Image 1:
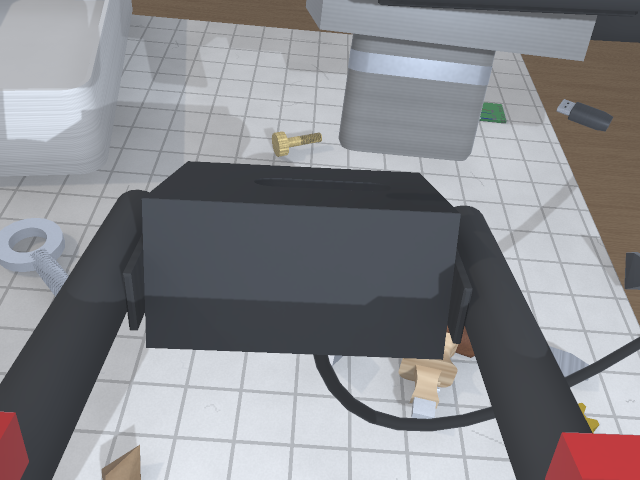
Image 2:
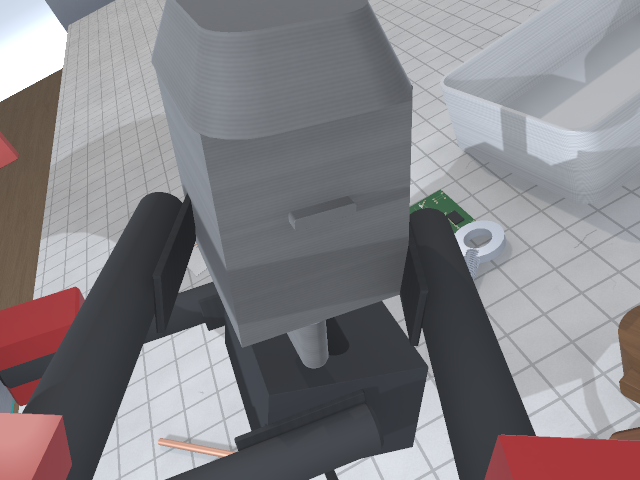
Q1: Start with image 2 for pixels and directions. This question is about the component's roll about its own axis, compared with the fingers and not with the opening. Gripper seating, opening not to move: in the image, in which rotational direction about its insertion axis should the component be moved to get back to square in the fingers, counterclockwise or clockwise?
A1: Clockwise
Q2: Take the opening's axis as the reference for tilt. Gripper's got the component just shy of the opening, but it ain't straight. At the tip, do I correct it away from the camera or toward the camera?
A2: Toward
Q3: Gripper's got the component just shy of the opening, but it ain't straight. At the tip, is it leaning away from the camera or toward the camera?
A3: Away
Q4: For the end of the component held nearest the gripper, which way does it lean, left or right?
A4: left
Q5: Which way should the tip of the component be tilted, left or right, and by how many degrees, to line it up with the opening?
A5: Left, 7.2 degrees
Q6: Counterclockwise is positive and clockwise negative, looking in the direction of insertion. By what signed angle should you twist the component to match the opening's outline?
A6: -4.4°
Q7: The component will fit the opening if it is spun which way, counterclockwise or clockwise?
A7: clockwise
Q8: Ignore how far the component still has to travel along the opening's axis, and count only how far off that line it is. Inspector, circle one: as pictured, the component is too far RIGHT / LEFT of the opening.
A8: Left
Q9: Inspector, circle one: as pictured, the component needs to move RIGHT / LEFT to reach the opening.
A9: Right
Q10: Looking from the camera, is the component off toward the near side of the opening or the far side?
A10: Near side
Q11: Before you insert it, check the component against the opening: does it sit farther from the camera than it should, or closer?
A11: Closer
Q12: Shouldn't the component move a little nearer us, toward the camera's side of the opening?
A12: No
